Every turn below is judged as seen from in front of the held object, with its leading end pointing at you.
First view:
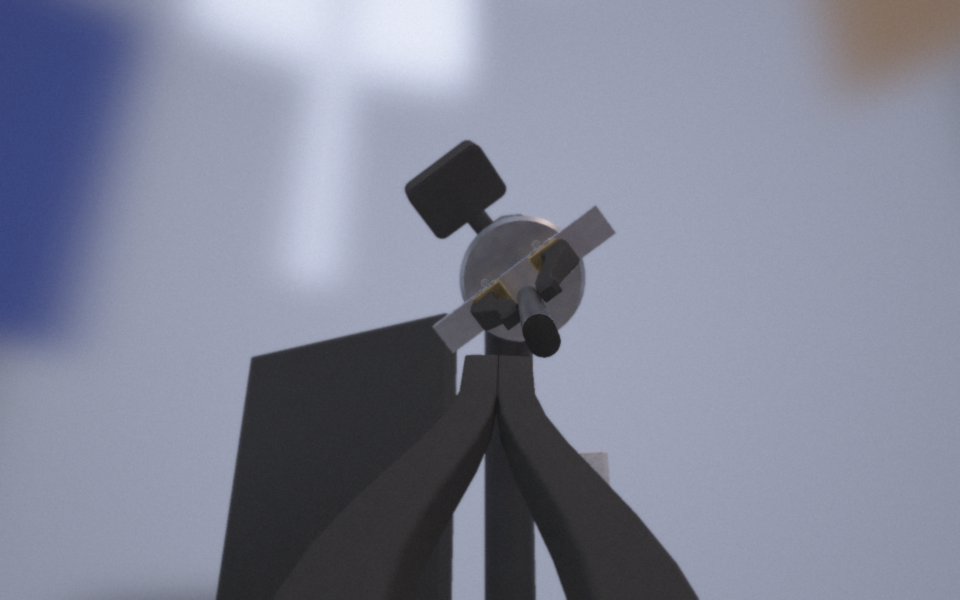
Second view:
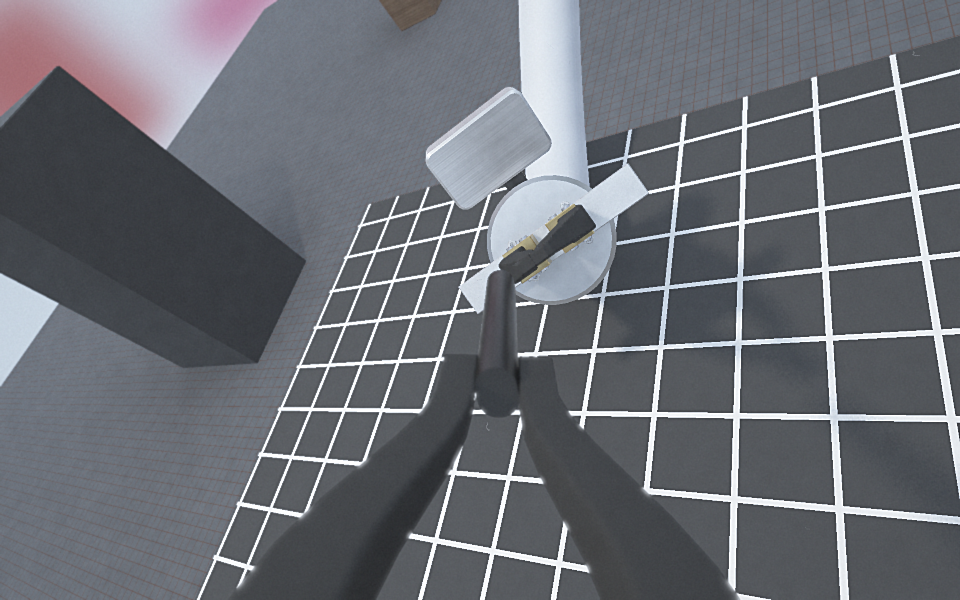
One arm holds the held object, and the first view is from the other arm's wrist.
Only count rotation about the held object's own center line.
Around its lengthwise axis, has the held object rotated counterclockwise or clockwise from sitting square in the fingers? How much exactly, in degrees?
clockwise, 12.6°

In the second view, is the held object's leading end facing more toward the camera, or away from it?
away
